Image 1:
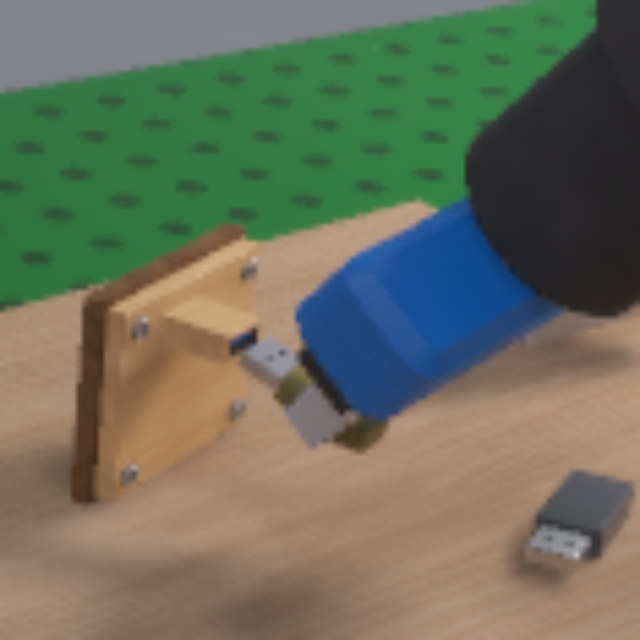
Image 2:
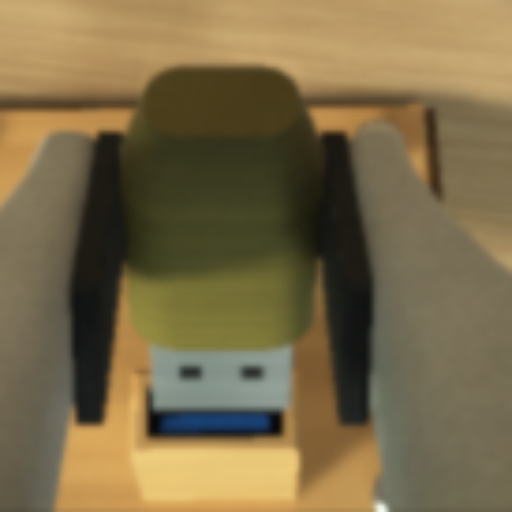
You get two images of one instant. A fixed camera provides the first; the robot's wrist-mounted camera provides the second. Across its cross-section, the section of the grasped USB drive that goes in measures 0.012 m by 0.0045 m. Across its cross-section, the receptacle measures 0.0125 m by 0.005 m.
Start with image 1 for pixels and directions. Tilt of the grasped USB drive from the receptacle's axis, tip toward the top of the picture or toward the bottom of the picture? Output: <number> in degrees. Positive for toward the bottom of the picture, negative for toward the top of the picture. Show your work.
Tip at (254, 350)
30 mm back along its center line: (354, 422)
If it were straight, that would be at (364, 386)
The difference has a component of 37.1 px toward the bottom of the picture
At about 4.34 px/mm, that's 37.1 / 4.34 = 8.5 mm
Its back end leans asin(8.5 / 30) = 16° that way, so its tip points toward the top of the picture
Answer: -16
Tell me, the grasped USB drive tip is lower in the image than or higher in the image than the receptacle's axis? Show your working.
Tip at (254, 350), receptacle at (244, 341)
Gap along the axis ≈ 3.2 mm
Pushed straight in, it lands at (242, 346)
Its miss has a component of 5.2 px toward the bottom of the picture
Scale that way ≈ 4.25 px/mm
Offset = 5.2 / 4.25 = 1.2 mm
Answer: Lower
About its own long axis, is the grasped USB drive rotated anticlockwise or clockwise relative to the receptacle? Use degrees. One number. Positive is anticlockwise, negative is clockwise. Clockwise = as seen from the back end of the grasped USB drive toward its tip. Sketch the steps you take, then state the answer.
Across its tip, its midline runs from (250, 357) to (257, 342)
Matched to the receptacle, that would run from (250, 357) to (257, 342)
So it's rolled about 0°
Answer: 0
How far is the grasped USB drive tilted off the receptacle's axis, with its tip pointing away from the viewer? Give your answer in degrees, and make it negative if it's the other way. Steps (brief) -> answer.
If it were straight, the grasped USB drive would be seen about 63° from end-on
It's seen about 71° from end-on
Its back end leans 71 - 63 = 8° away from the viewer, so its tip points toward the viewer
Answer: -8
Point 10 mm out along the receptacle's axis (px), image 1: (280, 353)
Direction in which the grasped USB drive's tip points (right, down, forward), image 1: [-0.76, -0.54, 0.37]
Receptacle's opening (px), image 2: (214, 410)
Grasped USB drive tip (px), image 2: (221, 388)
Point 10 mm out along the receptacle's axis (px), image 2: (211, 378)
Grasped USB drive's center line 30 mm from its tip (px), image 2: (221, 157)
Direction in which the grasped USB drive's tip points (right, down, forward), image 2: [0.00, 0.76, 0.65]
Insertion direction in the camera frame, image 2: [0.02, 0.52, 0.85]
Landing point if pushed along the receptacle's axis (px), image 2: (222, 399)
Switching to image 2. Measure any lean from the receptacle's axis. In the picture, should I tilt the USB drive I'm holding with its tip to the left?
No
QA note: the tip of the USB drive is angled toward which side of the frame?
Left
